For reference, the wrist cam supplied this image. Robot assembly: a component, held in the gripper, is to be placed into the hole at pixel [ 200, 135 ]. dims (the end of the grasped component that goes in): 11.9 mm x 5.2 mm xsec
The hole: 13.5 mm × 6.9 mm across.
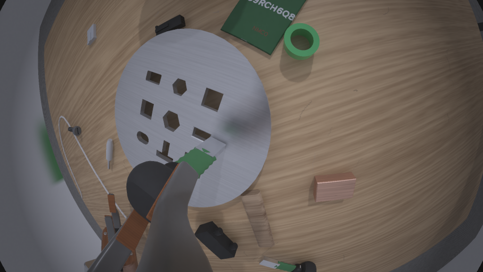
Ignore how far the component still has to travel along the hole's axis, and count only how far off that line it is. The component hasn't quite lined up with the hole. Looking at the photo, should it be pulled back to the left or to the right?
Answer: It should be pulled back to the left.
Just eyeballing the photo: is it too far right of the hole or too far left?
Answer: It's too far right.
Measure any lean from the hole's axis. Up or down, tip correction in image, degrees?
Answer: Down 2.3°
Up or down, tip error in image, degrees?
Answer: Up 2.3°
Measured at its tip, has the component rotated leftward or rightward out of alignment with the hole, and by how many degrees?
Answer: Rightward, 4.2°
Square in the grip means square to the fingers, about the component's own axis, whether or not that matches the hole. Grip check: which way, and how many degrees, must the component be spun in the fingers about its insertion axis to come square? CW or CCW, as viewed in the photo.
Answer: CW 27.8°
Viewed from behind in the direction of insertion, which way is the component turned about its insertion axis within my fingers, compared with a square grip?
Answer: Anticlockwise
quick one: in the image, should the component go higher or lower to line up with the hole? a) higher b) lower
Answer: a
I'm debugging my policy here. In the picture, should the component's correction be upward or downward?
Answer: Upward
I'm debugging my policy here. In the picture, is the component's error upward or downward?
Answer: Downward
